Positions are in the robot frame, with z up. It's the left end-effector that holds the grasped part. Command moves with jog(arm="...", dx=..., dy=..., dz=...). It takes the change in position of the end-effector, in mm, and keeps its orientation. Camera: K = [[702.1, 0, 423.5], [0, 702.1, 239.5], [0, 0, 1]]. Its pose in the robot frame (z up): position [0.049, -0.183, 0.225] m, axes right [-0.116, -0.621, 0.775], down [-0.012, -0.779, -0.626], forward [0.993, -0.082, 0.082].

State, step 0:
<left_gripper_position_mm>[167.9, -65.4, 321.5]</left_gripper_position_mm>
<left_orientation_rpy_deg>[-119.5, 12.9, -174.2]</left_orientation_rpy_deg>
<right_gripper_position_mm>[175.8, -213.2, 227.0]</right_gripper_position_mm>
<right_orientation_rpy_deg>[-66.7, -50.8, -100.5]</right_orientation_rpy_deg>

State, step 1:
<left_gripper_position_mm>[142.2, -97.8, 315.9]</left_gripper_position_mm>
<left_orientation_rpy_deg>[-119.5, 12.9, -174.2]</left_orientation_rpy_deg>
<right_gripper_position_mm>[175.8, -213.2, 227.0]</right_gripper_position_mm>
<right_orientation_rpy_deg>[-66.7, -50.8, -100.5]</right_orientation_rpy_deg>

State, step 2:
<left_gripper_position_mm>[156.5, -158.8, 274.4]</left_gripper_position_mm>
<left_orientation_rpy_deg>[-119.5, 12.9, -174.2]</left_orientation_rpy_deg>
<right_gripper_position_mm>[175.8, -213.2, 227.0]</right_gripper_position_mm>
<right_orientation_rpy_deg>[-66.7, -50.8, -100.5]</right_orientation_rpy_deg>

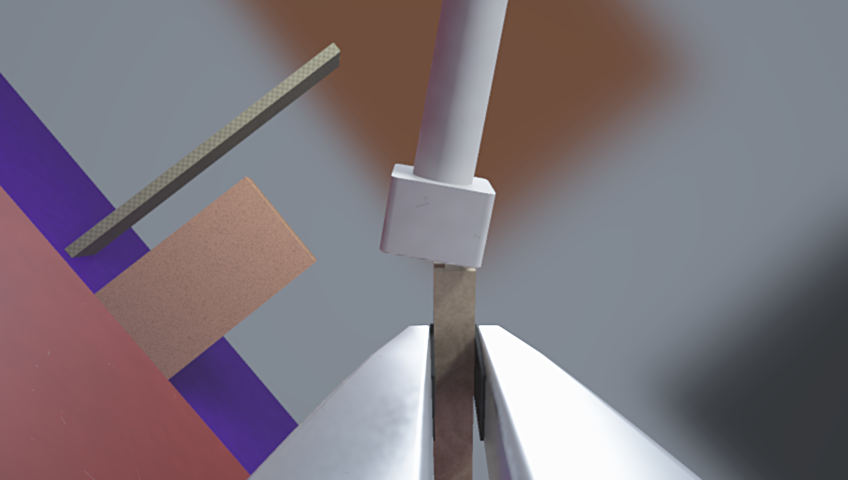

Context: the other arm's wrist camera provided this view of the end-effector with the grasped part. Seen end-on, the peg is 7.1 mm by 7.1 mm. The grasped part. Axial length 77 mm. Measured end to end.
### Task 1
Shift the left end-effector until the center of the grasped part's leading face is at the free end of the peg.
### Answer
jog(arm="left", dx=1.1, dy=-5.1, dz=1.6)
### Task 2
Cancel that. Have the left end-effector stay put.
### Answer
jog(arm="left", dx=0.0, dy=0.0, dz=0.0)
